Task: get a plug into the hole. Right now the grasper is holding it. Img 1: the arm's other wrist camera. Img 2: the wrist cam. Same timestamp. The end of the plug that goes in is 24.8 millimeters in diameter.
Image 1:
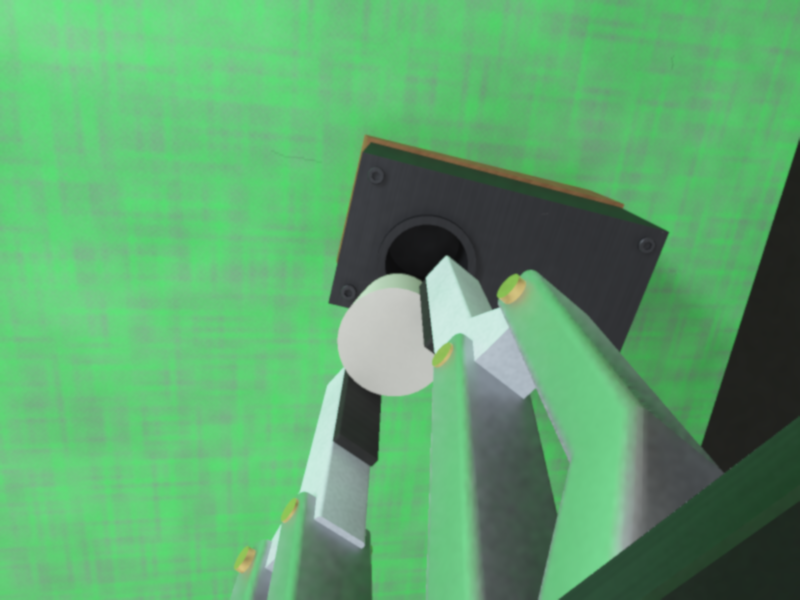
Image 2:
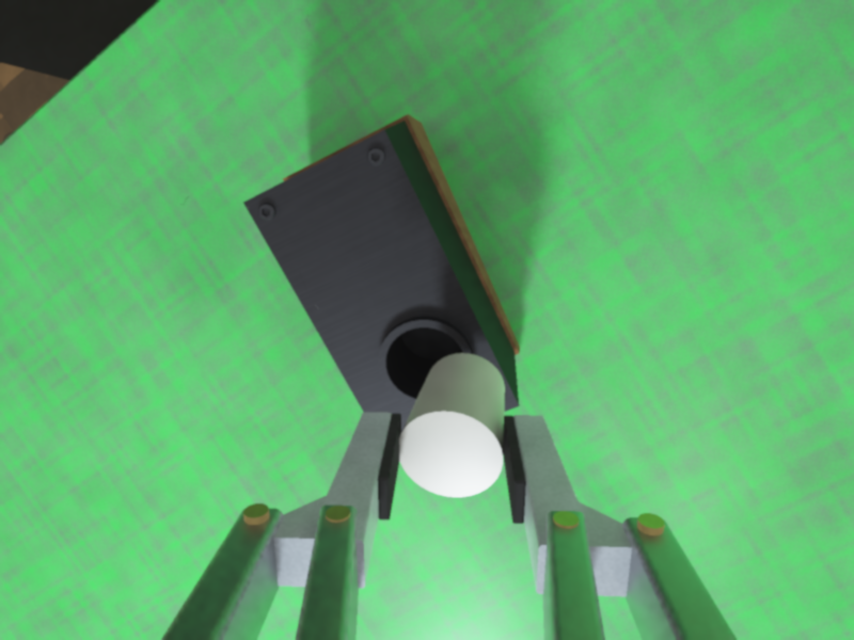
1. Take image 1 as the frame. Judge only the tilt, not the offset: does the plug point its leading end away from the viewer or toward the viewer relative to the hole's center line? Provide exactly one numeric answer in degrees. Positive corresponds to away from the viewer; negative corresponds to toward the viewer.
7
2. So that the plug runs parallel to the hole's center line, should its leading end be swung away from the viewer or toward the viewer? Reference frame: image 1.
Toward
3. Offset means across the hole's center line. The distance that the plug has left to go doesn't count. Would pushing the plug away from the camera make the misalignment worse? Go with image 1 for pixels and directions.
Yes
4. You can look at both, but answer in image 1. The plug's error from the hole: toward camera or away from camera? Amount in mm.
Away from camera, 9.8 mm.
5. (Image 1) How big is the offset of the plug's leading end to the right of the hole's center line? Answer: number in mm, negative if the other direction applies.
-8.9
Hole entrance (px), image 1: (426, 265)
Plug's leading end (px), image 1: (397, 313)
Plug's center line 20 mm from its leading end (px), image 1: (395, 330)
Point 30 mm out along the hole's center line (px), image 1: (430, 296)
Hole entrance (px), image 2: (425, 364)
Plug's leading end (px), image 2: (465, 387)
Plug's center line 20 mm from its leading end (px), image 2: (456, 427)
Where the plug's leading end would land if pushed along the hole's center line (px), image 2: (467, 366)
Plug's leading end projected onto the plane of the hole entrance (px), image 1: (398, 297)
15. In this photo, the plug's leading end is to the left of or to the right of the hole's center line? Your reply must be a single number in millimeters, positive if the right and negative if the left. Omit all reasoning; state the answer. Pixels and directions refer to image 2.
13.1
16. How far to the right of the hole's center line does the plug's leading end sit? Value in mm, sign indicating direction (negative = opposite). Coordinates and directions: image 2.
13.1
